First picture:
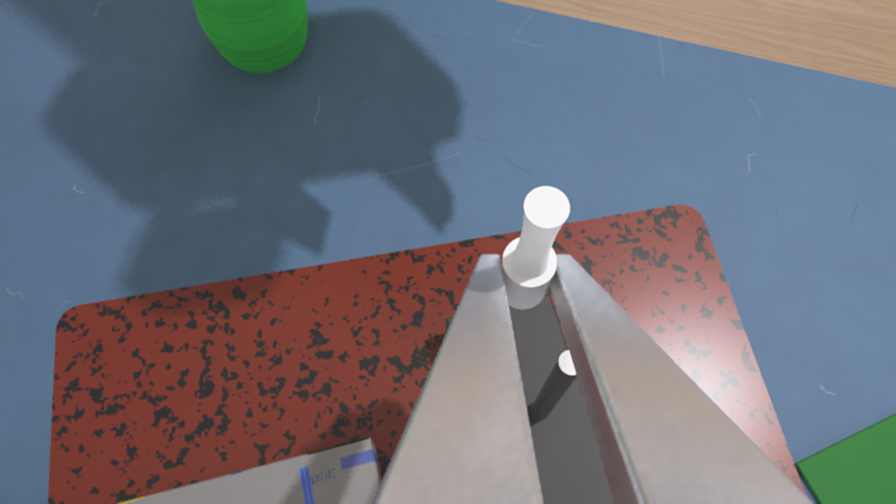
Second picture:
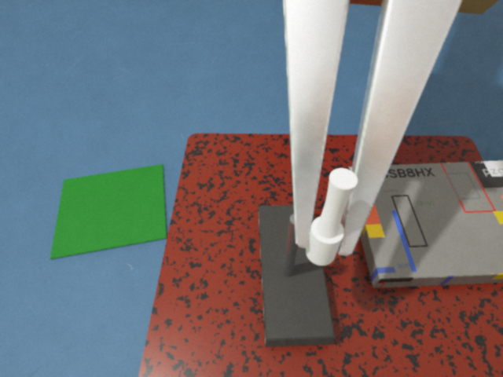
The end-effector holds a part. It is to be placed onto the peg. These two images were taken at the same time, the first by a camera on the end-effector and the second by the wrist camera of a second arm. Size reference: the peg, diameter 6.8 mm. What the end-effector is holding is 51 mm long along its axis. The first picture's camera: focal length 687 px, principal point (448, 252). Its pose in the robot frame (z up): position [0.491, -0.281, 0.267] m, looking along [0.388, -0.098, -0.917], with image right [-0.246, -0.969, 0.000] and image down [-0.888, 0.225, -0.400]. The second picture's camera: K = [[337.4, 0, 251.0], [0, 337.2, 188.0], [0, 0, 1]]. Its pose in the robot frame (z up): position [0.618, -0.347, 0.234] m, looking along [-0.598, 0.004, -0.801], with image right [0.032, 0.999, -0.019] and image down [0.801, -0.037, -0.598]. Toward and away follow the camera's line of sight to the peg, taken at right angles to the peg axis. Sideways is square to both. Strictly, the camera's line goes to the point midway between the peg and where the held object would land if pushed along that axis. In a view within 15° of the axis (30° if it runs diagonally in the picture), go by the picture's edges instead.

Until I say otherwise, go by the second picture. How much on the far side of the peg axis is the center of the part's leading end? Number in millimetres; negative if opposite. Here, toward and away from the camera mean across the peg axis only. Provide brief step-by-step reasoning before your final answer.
The second picture: leading end at (320, 252), peg at (296, 219)
The first picture: leading end at (521, 286), peg at (571, 362)
Let g be the gap along the axis, d the offset away from the second picture's camera, and s the offset to the right in the second picture
s ≈ 14.6 mm
In the second picture it looks -13.1 mm out along the axis: 0.53 g + 0.84 d - 0.07 s = -13.1
In the first picture it looks 9.8 mm out along the axis: 0.3 g - 0.82 d - 0.49 s = 9.8
Solving: g = 6.3 mm, d = -18.4 mm
Final answer: -18.4

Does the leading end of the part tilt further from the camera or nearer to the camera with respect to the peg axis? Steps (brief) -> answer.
Leading end at (320, 252)
50 mm back along its center line: (342, 181)
If it were straight, that would be at (341, 186)
The difference has a component of 5.4 px further from the camera
At about 2.29 px/mm, that's 5.4 / 2.29 = 2.4 mm
Its upper end leans asin(2.4 / 50) = 3° that way, so its leading end points nearer to the camera
Final answer: nearer
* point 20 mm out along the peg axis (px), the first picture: (585, 341)
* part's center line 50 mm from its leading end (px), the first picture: (546, 209)
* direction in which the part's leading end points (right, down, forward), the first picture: [0.00, 0.36, 0.93]
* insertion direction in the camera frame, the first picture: [0.00, 0.40, 0.92]
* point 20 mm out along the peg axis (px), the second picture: (300, 196)
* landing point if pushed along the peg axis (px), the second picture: (318, 258)
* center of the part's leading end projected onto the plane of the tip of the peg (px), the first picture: (519, 294)

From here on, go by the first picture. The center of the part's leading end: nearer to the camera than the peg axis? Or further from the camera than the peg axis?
further

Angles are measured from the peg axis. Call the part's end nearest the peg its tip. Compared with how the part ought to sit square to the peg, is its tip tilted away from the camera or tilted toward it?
Away from the camera

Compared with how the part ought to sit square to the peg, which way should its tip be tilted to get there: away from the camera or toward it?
Toward it
